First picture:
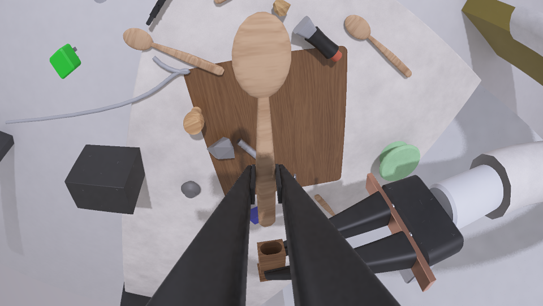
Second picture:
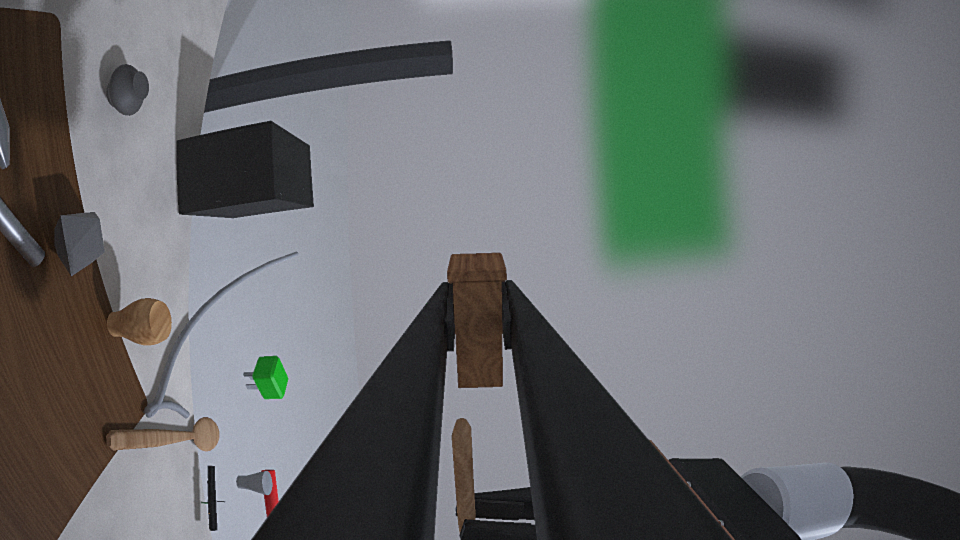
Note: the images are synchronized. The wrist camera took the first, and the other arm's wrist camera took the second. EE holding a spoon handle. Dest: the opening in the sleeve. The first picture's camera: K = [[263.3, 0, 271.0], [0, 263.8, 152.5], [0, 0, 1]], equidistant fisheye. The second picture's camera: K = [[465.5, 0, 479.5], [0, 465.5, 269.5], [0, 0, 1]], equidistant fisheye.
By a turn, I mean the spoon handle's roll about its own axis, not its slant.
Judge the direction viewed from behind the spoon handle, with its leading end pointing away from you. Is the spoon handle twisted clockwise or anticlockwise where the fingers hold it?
Anticlockwise
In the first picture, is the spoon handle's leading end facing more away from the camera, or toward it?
Away
